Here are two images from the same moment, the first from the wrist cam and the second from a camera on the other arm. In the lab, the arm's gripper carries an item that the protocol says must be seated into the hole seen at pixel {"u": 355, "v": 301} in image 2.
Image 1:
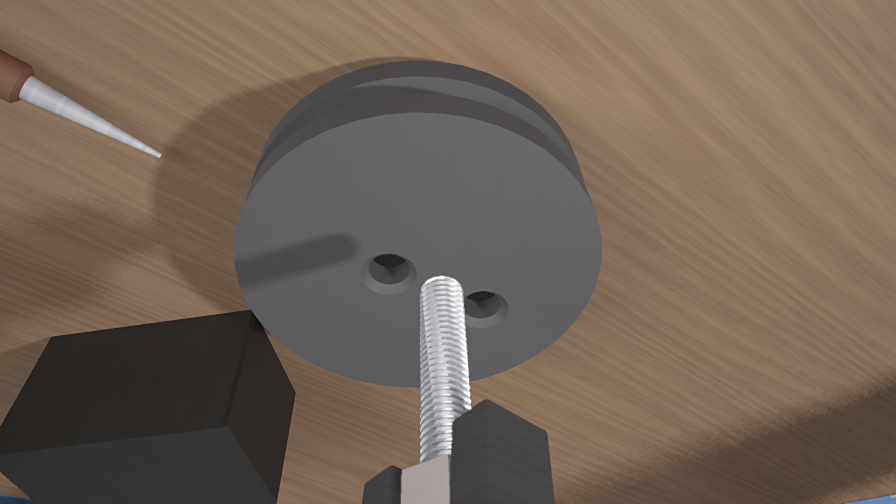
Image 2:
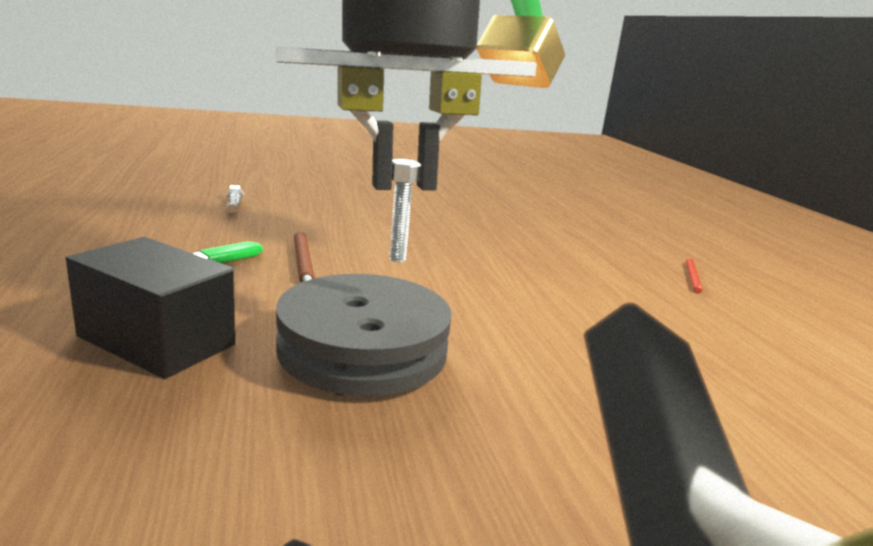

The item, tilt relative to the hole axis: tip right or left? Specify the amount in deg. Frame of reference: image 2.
left, 0.2°
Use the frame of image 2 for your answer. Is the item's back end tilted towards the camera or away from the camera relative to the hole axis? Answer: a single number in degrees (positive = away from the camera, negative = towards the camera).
0.9
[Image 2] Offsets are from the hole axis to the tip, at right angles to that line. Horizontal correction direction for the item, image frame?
left
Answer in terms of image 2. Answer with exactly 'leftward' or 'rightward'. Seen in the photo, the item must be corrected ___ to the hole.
leftward
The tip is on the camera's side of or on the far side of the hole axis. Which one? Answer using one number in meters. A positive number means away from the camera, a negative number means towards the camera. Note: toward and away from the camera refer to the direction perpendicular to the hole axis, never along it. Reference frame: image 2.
0.0039
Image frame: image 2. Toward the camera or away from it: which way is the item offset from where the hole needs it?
Away
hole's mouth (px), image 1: (388, 274)
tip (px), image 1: (441, 290)
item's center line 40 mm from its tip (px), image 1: (448, 490)
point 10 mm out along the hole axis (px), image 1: (387, 306)
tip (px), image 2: (397, 259)
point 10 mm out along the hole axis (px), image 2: (356, 282)
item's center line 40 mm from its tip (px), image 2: (404, 176)
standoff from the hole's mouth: 0.0213 m
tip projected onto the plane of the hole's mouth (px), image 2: (394, 300)
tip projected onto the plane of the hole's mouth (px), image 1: (438, 219)
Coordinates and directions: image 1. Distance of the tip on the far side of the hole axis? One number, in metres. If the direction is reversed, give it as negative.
-0.0156
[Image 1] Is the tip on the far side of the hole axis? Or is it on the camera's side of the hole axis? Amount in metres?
camera's side, 0.0156 m
